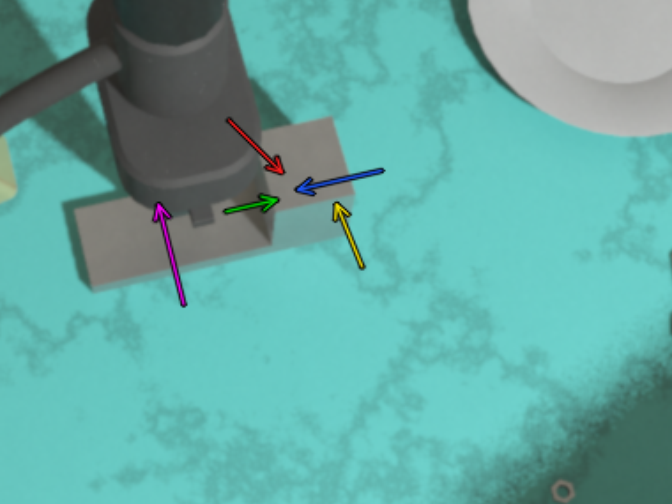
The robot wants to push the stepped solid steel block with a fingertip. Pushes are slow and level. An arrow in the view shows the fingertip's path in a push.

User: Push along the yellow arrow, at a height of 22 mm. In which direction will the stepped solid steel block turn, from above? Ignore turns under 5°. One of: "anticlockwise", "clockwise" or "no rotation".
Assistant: anticlockwise

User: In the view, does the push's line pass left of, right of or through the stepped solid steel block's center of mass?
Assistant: Right of it

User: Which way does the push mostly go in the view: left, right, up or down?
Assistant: up
